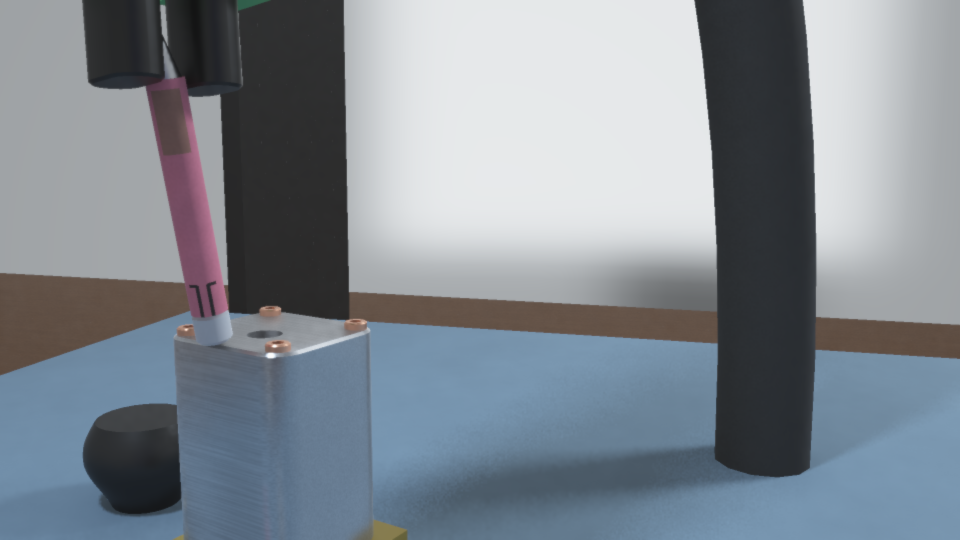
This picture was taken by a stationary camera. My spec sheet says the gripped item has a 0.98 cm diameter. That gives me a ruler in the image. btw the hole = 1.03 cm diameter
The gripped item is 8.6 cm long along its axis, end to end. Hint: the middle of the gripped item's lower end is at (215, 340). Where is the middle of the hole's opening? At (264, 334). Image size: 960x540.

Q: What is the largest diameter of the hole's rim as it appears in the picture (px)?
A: 36 px
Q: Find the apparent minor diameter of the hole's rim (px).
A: 8 px
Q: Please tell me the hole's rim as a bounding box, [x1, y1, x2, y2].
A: [246, 330, 282, 338]
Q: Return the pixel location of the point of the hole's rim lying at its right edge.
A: (282, 333)
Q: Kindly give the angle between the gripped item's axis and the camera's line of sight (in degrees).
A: 71.5°
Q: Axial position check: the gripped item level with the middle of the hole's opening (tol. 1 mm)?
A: yes
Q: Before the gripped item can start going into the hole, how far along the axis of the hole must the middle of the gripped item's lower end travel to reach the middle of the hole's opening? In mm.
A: 0.8 mm
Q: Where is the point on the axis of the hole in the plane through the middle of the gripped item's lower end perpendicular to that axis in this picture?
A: (264, 331)
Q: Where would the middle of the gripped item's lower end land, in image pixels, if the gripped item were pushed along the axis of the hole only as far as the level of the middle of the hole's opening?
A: (215, 343)
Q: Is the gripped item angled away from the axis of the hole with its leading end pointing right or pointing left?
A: right
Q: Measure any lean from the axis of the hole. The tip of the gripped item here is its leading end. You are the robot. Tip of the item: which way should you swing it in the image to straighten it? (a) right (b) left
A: b
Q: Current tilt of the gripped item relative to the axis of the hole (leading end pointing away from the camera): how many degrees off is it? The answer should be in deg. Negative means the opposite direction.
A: 5.8
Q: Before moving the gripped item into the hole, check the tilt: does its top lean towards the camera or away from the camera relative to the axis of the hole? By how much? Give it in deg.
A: towards, 5.8°
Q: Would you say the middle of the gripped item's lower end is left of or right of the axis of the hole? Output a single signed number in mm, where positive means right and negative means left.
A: -13.5
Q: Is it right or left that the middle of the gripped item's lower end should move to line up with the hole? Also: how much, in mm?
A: right, 13.5 mm
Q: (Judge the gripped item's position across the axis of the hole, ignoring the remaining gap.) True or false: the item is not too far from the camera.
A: True
